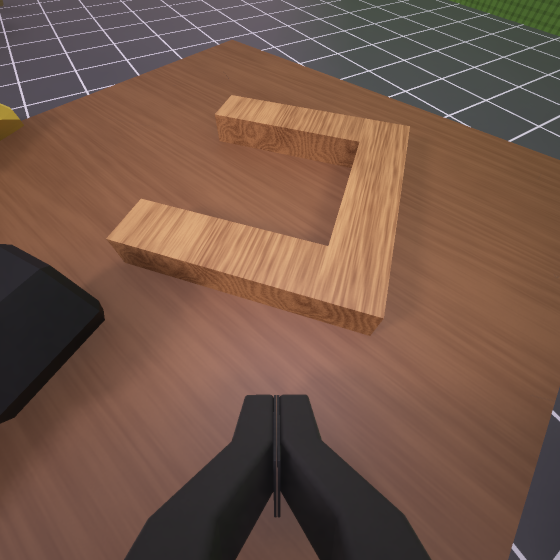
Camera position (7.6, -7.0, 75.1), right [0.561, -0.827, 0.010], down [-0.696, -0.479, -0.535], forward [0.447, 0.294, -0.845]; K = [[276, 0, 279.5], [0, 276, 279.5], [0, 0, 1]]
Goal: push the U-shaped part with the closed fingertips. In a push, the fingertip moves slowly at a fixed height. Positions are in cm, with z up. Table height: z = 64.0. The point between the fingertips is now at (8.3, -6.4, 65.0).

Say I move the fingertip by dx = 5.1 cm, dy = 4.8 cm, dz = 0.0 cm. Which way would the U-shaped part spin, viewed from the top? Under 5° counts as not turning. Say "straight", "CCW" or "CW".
CW

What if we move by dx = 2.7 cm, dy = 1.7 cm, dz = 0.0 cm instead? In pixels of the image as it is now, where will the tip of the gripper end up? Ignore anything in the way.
(280, 329)
